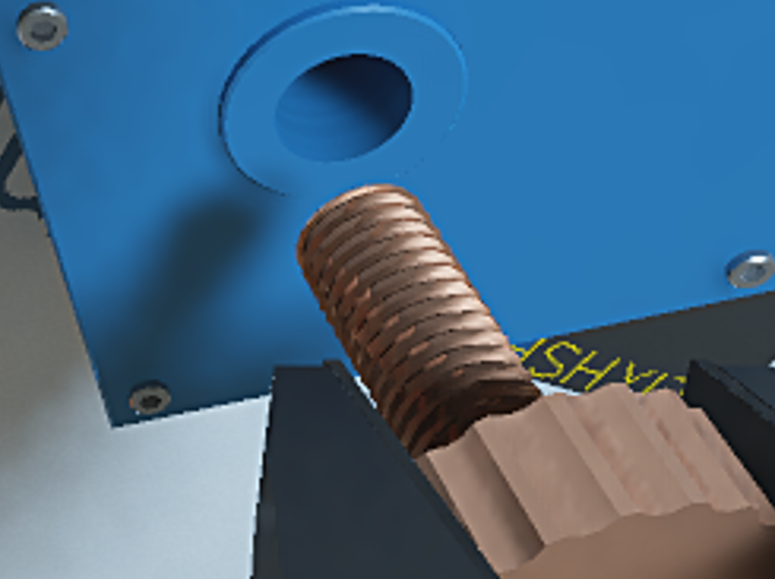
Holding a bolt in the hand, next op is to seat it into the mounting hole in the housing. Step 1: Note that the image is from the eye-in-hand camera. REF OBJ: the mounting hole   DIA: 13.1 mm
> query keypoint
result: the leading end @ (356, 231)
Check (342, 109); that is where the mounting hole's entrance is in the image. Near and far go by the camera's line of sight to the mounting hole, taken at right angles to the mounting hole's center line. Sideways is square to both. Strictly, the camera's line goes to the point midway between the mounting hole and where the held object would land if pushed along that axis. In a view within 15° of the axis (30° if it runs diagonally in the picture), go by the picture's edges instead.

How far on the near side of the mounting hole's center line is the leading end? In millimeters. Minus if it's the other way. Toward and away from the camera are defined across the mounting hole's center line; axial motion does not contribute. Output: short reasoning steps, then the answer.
Leading end at (356, 231), mounting hole at (342, 109)
Gap along the axis ≈ 16.0 mm
Pushed straight in, it lands at (321, 118)
Its miss has a component of 1.4 px to the far side
Scale that way ≈ 7.78 px/mm
Offset = 1.4 / 7.78 = 0.2 mm
Answer: -0.2
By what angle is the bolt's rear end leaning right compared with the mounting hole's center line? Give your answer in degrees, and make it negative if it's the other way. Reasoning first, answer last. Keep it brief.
Leading end at (356, 231)
30 mm back along its center line: (506, 483)
If it were straight, that would be at (436, 492)
The difference has a component of 69.6 px right
At about 13.63 px/mm, that's 69.6 / 13.63 = 5.1 mm
Its rear end leans asin(5.1 / 30) = 10° that way, so its leading end points left
Answer: 10
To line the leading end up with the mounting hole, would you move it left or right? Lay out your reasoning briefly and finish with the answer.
Leading end at (356, 231), mounting hole at (342, 109)
Gap along the axis ≈ 16.0 mm
Pushed straight in, it lands at (321, 118)
Its miss has a component of 23.4 px left
Scale that way ≈ 10.95 px/mm
Offset = 23.4 / 10.95 = 2.1 mm
Answer: right
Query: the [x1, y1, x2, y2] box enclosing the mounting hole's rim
[274, 54, 412, 162]
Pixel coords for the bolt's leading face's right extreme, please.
(417, 202)
